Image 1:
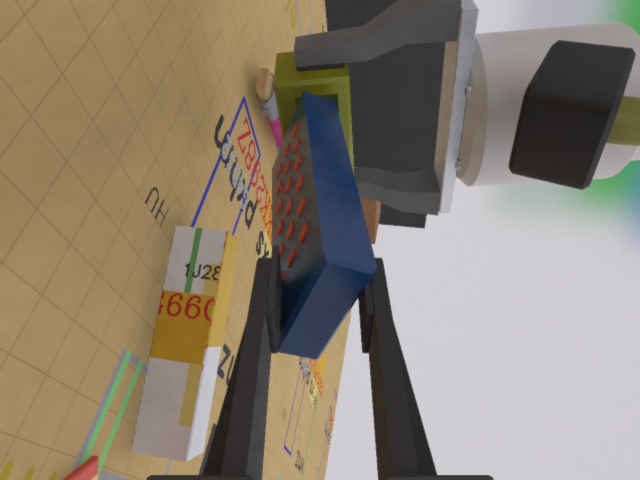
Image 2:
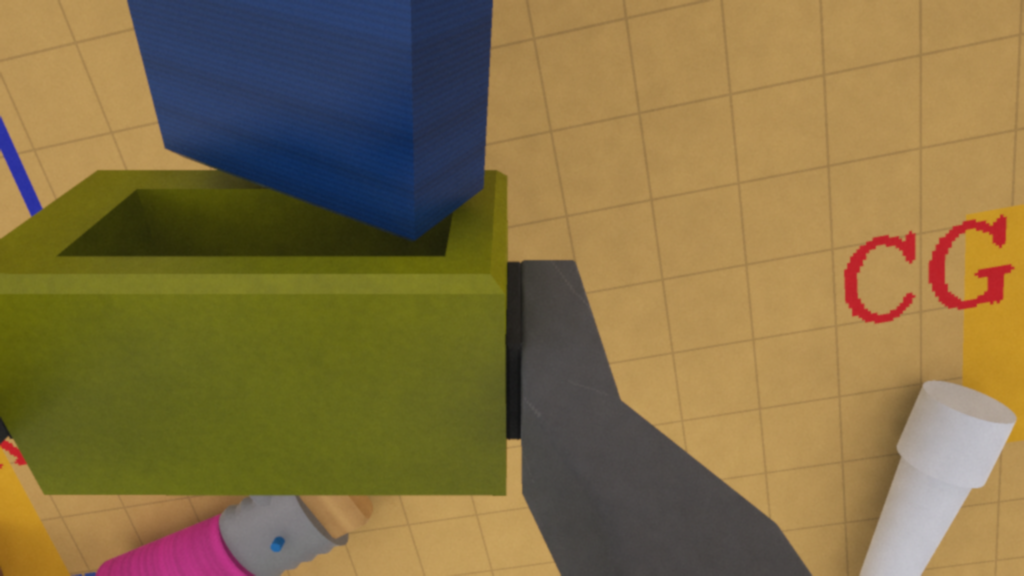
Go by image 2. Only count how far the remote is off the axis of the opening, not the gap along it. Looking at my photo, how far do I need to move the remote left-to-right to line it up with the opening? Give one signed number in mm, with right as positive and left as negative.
-5.8 mm

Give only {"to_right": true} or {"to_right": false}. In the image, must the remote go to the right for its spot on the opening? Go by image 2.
{"to_right": false}

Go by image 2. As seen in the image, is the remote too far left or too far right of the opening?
Too far right

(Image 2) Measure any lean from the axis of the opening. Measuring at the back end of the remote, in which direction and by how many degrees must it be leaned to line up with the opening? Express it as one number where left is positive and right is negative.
+3°

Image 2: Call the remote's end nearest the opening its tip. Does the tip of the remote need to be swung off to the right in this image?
Yes.

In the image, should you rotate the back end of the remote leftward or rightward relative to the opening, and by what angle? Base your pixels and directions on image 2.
Leftward, 3°

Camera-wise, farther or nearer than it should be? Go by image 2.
Farther

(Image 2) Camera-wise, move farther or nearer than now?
Nearer

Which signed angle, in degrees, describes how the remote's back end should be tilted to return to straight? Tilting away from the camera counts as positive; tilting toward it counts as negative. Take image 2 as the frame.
+5°

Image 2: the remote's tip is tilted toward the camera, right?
no

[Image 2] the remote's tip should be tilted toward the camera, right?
yes

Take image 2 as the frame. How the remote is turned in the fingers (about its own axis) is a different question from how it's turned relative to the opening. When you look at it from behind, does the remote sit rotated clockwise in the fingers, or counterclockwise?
clockwise

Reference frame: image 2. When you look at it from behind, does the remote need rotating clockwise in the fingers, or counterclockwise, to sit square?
counterclockwise

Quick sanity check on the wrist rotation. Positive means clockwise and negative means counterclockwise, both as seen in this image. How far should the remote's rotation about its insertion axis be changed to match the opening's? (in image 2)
-28°
